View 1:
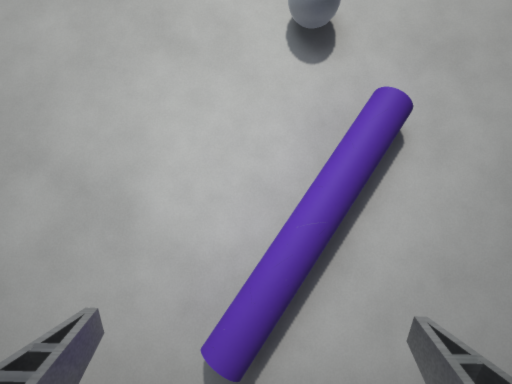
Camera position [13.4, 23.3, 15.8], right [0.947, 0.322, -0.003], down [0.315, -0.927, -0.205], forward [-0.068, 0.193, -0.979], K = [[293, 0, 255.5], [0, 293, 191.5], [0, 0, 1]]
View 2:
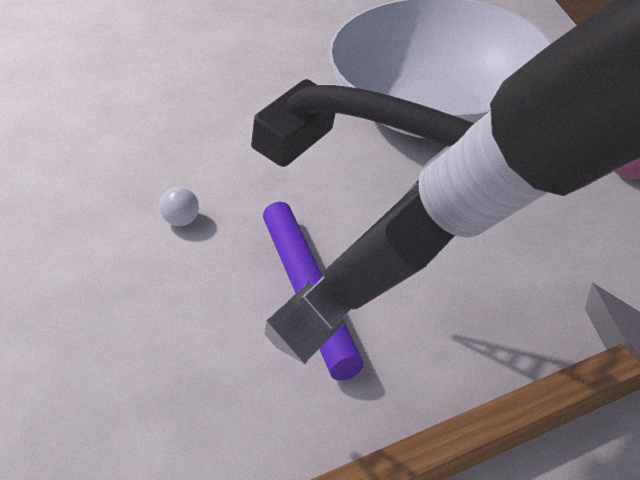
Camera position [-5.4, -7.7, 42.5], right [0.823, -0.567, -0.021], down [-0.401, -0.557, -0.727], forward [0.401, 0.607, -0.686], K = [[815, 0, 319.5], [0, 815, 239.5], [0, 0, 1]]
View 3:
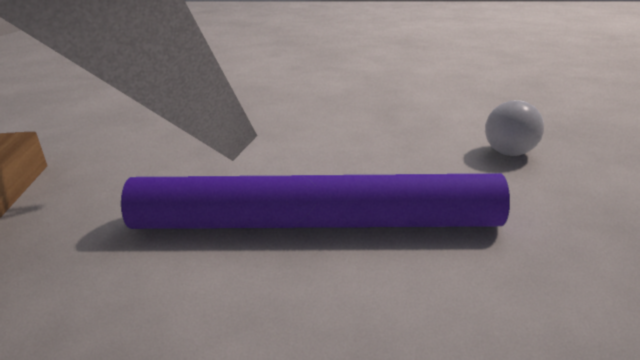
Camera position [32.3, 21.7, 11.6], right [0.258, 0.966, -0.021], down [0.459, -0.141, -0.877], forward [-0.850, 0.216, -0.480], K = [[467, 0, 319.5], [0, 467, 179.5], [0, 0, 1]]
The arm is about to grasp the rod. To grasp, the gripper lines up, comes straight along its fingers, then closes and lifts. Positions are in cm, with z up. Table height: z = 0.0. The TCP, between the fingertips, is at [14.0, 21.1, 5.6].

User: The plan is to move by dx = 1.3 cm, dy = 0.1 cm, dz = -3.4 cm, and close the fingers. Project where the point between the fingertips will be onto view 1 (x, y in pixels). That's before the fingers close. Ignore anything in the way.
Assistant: [285, 314]

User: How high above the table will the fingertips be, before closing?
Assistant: 2.2 cm

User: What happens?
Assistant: It slips out of the fingers as they lift.

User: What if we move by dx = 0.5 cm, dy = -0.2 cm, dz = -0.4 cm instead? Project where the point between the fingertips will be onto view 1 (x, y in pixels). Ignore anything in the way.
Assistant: [267, 332]
